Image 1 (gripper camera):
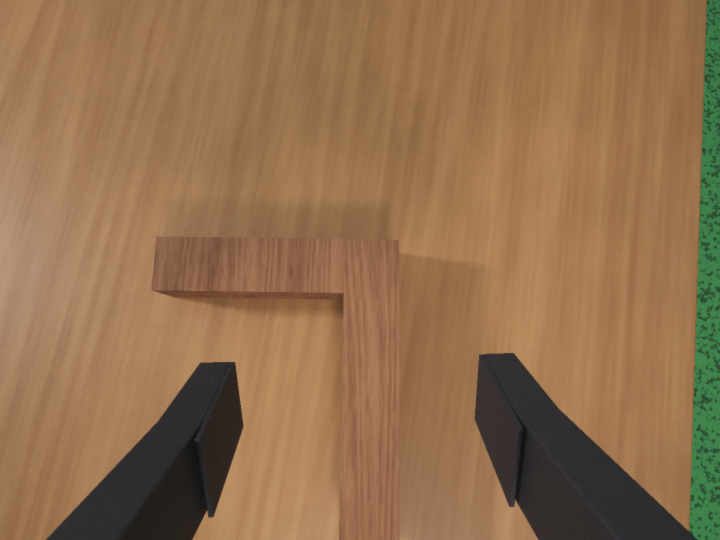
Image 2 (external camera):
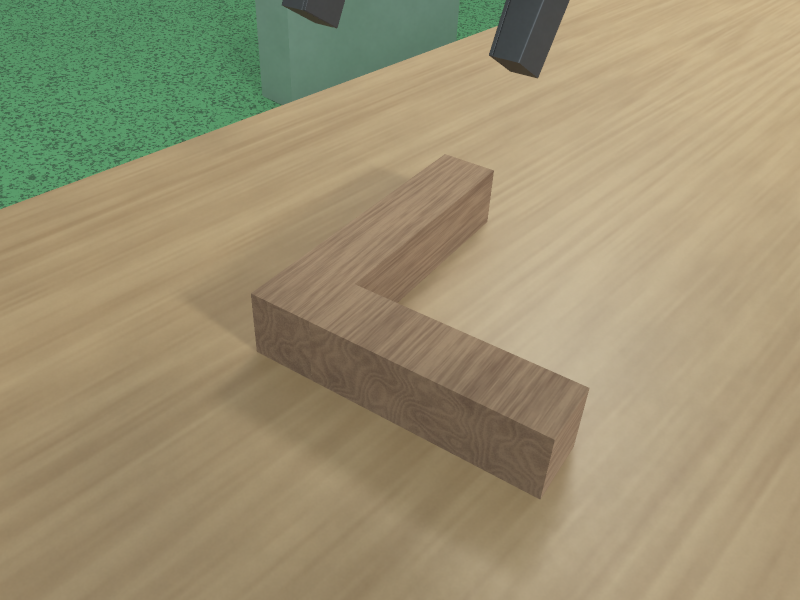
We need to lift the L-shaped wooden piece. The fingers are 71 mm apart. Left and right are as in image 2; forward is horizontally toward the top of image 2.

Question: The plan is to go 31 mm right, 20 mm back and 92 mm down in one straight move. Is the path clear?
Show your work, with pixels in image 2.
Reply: Path of the gripper's tip: (406, 40) to (473, 289)
Height above the table: 106 mm to 14 mm
After 78 mm, a finger hits the L-shaped wooden piece at (391, 215).
Answer: No
